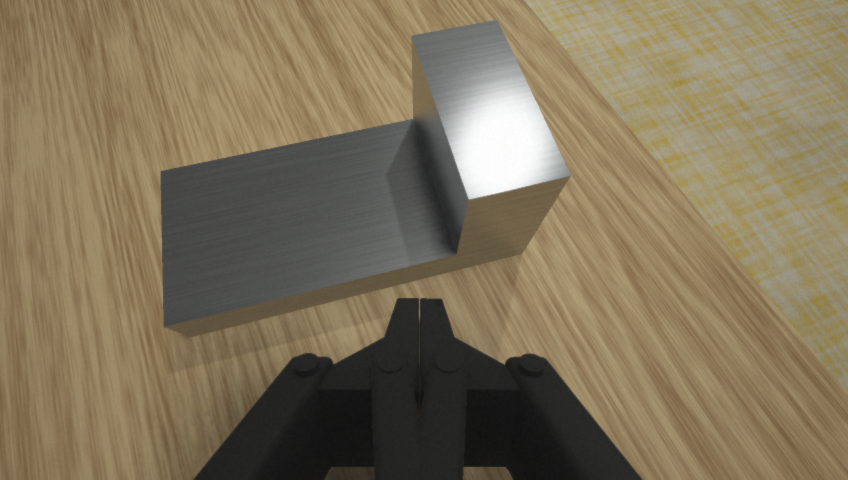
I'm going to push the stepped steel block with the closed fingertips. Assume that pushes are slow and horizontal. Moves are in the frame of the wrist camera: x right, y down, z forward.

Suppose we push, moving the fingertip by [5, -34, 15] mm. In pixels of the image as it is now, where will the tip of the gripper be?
[436, 200]

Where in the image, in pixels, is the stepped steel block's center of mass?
[385, 191]

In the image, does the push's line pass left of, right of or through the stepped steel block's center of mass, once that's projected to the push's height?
Right of it

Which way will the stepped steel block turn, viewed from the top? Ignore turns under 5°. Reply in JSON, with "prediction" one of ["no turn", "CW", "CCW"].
{"prediction": "CCW"}
